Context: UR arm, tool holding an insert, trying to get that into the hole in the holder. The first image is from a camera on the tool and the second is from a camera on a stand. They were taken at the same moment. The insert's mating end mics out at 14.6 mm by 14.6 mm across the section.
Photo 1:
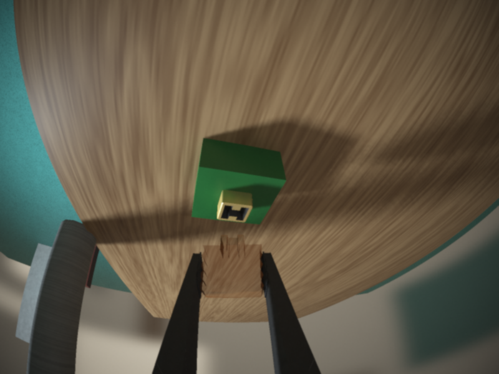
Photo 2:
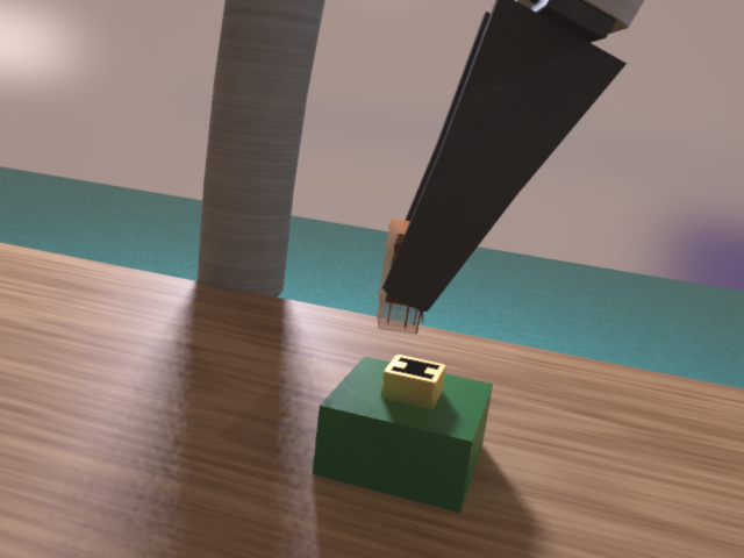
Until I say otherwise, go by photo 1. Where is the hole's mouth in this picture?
(234,213)
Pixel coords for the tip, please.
(233,240)
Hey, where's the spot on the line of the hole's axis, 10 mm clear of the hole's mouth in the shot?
(234,226)
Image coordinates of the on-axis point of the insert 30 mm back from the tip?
(232,283)
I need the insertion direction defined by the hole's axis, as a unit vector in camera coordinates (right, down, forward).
[-0.05, -0.76, 0.64]
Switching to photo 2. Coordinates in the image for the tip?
(396,326)
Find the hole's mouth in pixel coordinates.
(415,367)
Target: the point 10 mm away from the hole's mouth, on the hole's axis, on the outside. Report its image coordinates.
(419,343)
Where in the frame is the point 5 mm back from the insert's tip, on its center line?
(398,313)
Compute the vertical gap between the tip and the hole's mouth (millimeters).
15.1 mm
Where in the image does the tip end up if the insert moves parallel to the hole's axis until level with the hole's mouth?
(391,363)
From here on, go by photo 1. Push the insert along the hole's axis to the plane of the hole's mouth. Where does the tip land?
(233,220)
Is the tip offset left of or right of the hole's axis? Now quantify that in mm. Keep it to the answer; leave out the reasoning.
Left, 1.0 mm
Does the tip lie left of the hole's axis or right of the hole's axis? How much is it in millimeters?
Left, 1.0 mm
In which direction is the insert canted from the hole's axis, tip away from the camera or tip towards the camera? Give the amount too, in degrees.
Away, 2°
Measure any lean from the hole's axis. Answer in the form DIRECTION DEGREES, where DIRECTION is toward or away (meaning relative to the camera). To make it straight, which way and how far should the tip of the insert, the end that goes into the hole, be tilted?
toward 2
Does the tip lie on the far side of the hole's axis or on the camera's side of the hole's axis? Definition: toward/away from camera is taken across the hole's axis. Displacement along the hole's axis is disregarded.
Far side
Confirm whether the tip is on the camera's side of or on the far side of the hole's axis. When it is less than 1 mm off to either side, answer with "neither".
Far side
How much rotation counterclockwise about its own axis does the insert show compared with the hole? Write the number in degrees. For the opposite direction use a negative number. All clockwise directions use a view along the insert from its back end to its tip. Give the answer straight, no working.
+18
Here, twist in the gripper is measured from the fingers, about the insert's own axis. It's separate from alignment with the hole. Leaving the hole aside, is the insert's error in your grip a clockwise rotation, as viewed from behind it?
No
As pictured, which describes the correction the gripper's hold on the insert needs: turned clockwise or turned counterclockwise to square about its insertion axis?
It needs to be turned clockwise.
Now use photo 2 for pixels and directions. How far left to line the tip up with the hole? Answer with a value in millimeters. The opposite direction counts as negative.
-9.3
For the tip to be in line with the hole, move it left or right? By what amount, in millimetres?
Right, 9.3 mm
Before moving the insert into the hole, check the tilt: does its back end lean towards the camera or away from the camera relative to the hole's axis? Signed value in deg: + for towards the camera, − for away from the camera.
-2
